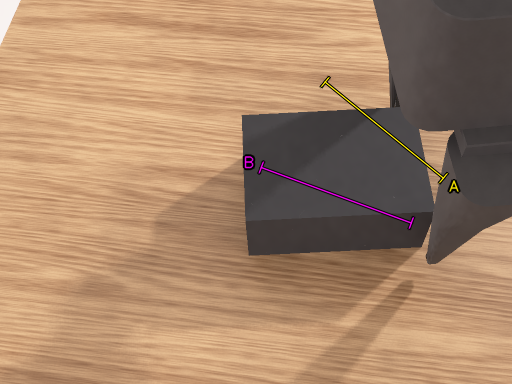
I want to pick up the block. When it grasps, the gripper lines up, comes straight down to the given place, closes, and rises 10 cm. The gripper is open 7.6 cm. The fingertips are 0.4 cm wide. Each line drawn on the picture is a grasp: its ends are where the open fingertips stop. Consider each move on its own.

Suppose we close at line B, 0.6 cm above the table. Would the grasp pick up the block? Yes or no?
No

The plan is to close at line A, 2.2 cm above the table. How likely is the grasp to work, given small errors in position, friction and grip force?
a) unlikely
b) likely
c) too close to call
a
